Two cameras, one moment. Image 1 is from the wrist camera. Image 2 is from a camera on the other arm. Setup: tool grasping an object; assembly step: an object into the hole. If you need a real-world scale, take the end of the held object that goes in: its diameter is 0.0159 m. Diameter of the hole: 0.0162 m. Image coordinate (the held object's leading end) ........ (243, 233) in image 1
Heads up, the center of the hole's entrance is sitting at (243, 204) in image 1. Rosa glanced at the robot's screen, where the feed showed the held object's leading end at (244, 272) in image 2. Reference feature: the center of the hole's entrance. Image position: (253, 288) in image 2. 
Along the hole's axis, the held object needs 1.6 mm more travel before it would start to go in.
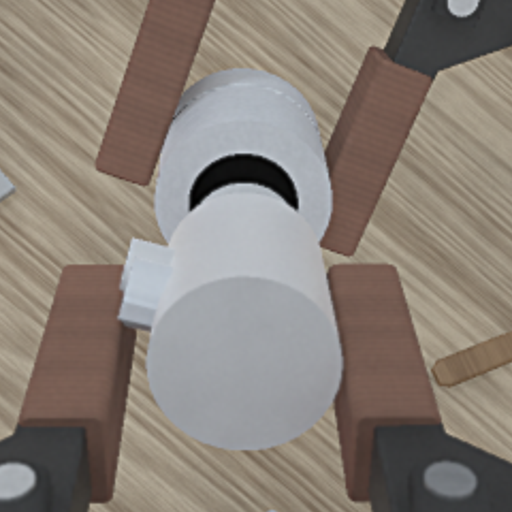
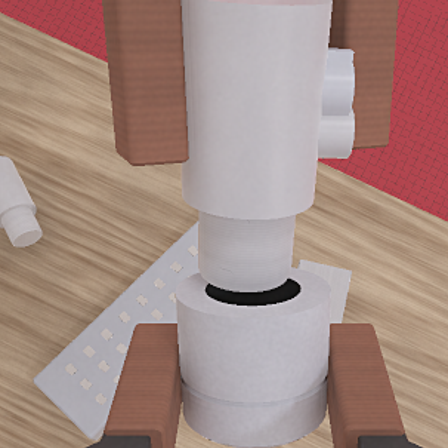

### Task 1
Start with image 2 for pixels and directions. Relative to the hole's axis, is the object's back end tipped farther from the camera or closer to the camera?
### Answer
closer
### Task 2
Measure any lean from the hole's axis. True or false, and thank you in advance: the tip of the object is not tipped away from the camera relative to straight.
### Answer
False
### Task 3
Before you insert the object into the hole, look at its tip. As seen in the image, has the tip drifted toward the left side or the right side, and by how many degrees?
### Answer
The left side, 3 degrees
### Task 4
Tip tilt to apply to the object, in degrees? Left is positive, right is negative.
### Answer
-3°
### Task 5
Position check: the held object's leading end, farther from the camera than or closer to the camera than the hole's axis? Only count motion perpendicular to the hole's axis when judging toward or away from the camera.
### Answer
farther
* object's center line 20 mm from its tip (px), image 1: (244, 286)
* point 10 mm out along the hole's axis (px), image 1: (244, 236)
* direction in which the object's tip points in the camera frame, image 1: [0.00, -0.39, 0.92]
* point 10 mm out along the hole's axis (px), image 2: (252, 229)
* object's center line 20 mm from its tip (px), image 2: (249, 155)
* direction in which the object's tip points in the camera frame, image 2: [-0.05, 0.85, 0.53]
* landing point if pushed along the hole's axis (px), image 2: (244, 281)
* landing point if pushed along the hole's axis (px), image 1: (243, 228)
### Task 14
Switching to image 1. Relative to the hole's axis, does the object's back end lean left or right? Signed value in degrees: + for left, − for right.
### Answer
0
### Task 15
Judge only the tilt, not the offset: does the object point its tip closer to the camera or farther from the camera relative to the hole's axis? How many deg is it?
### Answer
7° farther
